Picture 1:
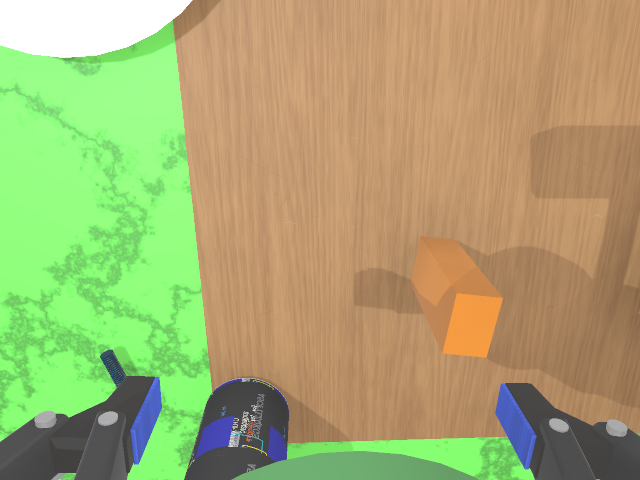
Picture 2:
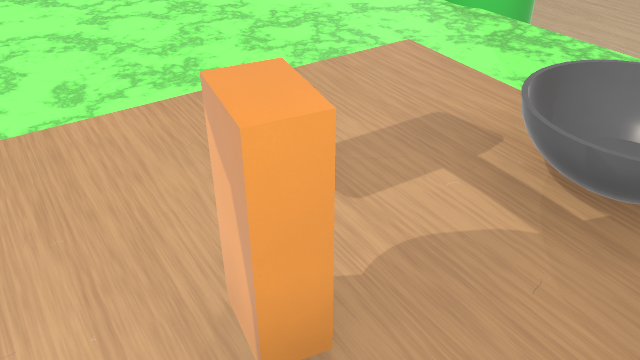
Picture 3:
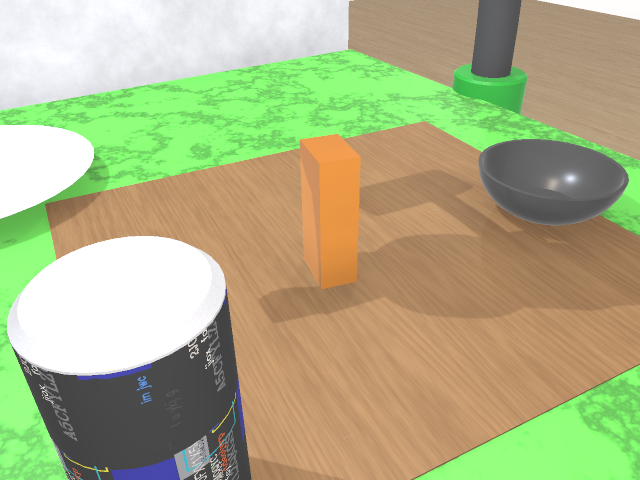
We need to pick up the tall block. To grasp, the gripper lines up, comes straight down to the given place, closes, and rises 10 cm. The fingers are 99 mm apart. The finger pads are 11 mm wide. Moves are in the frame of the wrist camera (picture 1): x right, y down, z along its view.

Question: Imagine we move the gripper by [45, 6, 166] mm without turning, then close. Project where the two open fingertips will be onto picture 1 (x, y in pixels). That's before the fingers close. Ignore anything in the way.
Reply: [317, 321] and [475, 324]

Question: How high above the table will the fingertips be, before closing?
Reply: 55 mm

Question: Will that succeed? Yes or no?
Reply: No

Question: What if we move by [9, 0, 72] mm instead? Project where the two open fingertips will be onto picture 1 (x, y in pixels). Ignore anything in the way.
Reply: [235, 341] and [460, 346]

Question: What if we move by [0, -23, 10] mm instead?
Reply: [171, 307] and [487, 314]

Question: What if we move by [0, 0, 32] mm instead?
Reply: [189, 364] and [466, 370]

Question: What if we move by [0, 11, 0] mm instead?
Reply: [161, 431] and [498, 436]

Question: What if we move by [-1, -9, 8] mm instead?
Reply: [166, 354] and [485, 361]

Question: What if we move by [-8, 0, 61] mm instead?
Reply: [189, 347] and [427, 352]

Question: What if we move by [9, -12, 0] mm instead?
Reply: [193, 350] and [529, 357]

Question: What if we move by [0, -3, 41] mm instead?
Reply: [195, 349] and [459, 355]
